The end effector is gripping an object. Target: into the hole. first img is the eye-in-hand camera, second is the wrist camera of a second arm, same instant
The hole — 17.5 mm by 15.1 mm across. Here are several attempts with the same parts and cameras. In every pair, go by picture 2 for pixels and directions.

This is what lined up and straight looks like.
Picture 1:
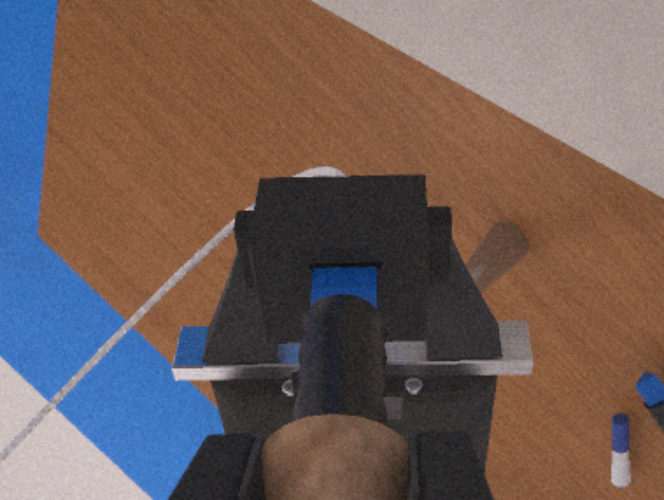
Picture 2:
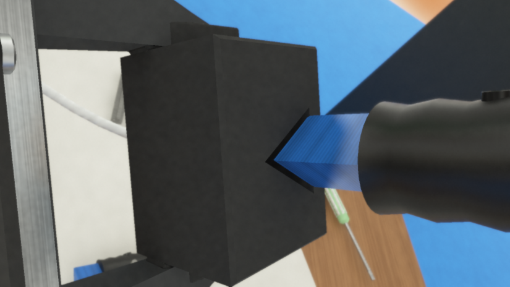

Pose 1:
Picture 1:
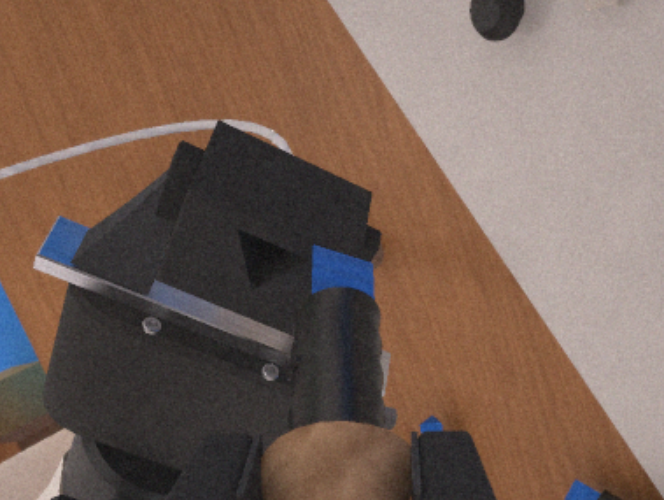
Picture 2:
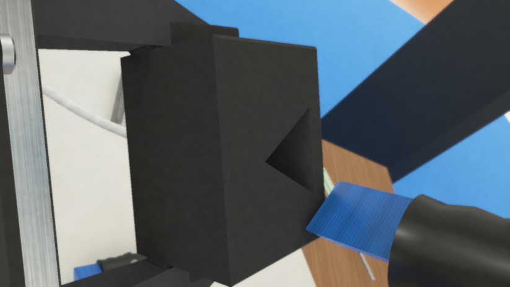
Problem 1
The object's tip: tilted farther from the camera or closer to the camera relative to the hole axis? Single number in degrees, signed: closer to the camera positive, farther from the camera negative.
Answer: 1.9
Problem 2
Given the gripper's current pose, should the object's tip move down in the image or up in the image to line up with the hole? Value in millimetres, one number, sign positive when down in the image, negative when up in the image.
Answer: -11.8
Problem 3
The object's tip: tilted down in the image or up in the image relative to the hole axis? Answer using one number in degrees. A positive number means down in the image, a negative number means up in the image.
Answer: -8.1
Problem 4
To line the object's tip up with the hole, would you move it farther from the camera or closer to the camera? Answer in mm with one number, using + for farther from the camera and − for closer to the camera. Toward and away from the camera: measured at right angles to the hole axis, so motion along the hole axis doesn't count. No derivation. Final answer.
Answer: -10.7
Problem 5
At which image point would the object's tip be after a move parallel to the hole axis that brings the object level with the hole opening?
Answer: (321, 216)

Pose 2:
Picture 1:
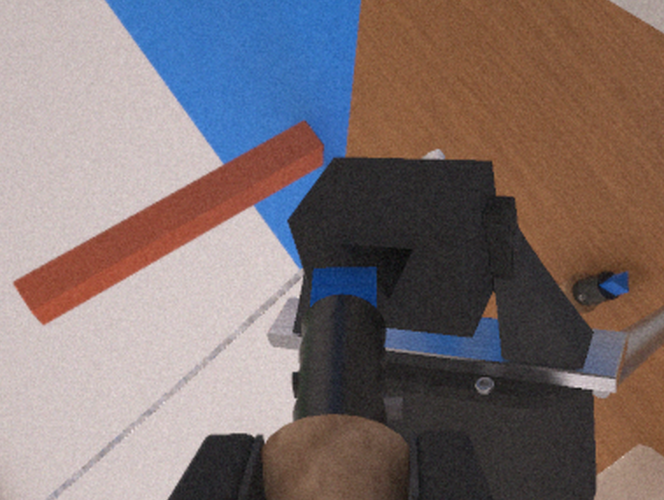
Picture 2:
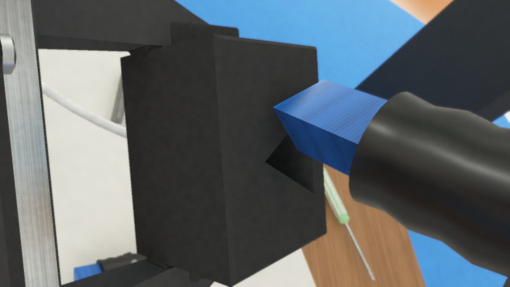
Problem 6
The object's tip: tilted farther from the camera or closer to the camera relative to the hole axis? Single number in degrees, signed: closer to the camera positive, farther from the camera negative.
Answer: 0.4
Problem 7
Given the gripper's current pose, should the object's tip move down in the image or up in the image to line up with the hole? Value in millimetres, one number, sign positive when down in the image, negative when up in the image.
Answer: 7.7
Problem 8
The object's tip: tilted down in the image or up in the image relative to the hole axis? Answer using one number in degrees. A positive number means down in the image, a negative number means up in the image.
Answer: -21.6
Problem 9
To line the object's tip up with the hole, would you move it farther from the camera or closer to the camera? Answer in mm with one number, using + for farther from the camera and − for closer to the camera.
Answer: 4.0
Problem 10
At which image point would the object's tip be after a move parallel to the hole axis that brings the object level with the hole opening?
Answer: (285, 113)

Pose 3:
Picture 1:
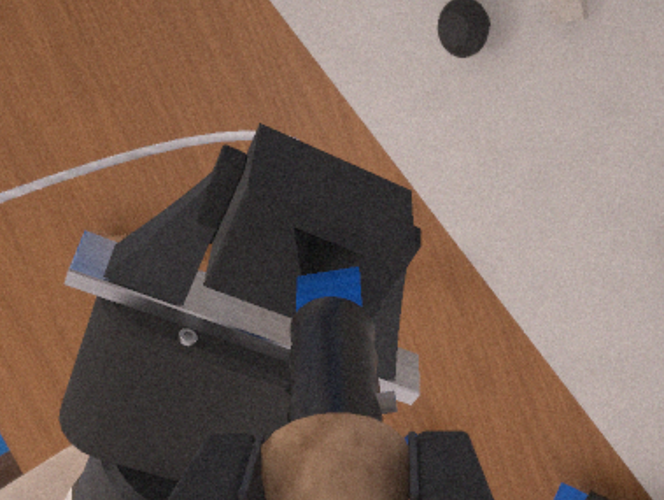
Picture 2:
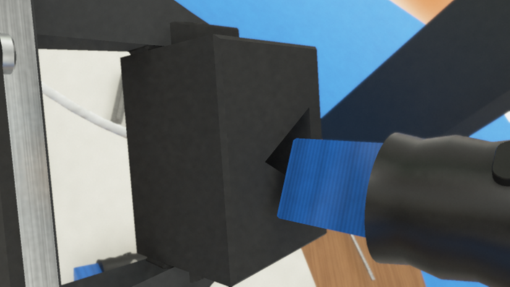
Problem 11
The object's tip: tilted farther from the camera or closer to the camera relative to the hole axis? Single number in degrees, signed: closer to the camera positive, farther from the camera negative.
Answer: 1.7
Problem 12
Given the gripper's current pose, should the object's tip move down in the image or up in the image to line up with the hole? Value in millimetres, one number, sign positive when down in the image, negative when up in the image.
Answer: -5.2
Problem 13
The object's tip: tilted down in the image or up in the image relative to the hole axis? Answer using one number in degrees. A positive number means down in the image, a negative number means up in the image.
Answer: -2.3
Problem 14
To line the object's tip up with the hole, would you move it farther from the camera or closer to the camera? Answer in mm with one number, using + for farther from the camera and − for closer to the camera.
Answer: 3.1
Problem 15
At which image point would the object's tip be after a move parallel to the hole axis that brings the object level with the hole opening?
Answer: (286, 181)

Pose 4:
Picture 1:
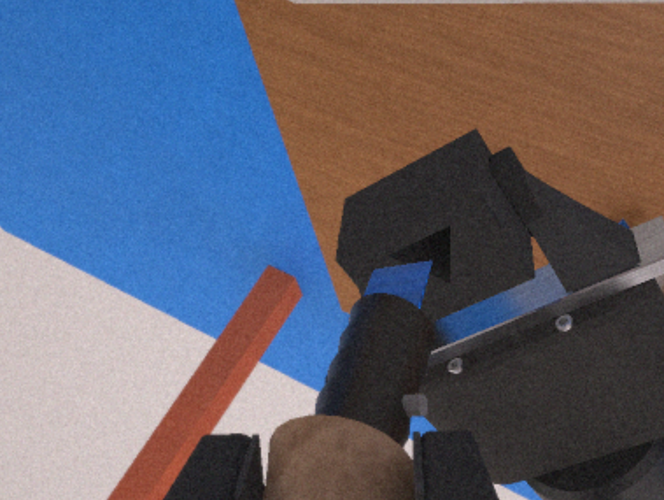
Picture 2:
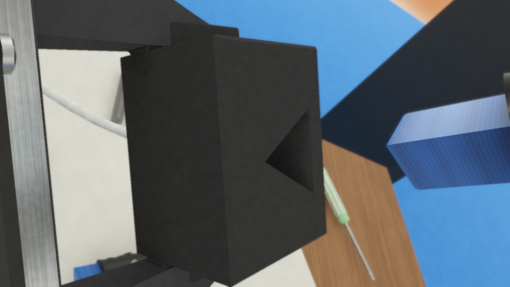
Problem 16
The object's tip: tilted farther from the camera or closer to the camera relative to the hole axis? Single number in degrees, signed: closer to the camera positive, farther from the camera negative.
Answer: 2.8
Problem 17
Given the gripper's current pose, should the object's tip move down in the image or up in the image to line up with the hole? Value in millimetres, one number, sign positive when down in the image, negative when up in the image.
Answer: 1.4
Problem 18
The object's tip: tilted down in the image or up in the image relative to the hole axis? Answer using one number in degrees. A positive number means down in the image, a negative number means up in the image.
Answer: 9.9
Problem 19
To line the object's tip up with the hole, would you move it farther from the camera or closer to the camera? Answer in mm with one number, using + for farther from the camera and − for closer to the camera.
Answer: -7.6
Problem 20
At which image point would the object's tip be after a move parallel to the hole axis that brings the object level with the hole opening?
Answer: (318, 147)
